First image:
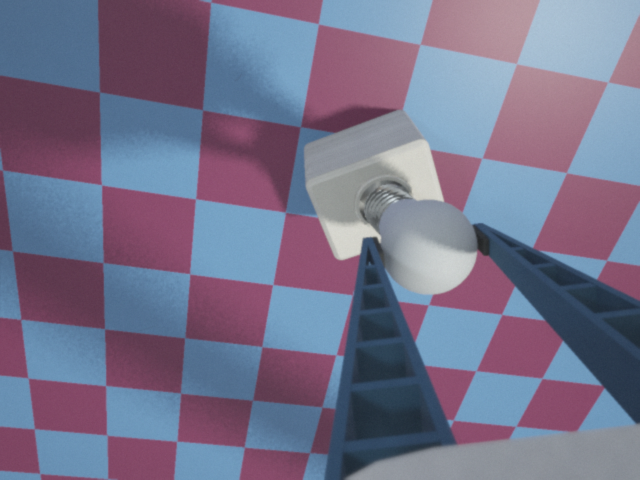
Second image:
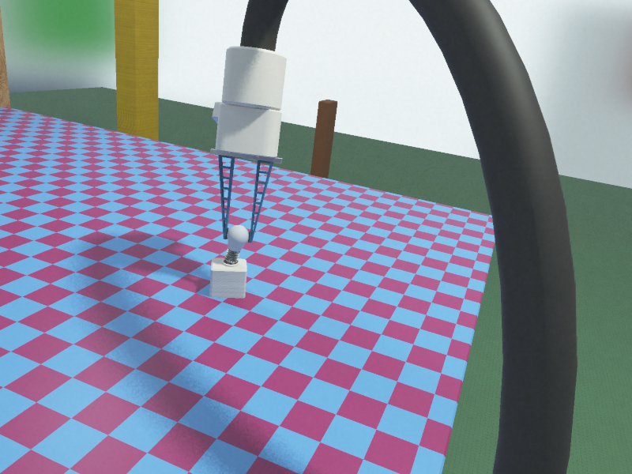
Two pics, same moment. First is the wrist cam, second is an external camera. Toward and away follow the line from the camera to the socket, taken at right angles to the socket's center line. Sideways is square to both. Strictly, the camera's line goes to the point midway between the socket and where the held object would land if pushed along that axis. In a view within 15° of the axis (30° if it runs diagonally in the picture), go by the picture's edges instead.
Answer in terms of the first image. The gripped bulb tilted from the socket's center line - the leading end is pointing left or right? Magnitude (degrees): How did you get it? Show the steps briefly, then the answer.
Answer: Leading end at (385, 205)
30 mm back along its center line: (420, 240)
If it were straight, that would be at (401, 249)
The difference has a component of 21.0 px right
At about 3.4 px/mm, that's 21.0 / 3.4 = 6.2 mm
Its rear end leans asin(6.2 / 30) = 12° that way, so its leading end points left
So: Left, 12°

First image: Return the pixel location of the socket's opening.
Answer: (385, 204)

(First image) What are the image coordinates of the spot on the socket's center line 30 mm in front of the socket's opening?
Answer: (400, 247)

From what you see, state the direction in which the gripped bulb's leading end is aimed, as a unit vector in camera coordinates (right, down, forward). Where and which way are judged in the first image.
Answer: [-0.23, -0.40, 0.89]

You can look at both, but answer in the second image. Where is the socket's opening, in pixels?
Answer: (230, 261)

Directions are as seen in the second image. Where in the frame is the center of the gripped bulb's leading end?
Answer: (230, 260)

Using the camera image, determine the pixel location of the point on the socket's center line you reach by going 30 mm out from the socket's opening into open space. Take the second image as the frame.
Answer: (232, 240)

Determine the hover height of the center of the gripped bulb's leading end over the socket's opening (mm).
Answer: 1.7 mm

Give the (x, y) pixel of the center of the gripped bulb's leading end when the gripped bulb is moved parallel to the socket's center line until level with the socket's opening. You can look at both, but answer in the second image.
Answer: (230, 261)

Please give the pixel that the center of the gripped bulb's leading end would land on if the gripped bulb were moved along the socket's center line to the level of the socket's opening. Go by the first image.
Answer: (385, 203)
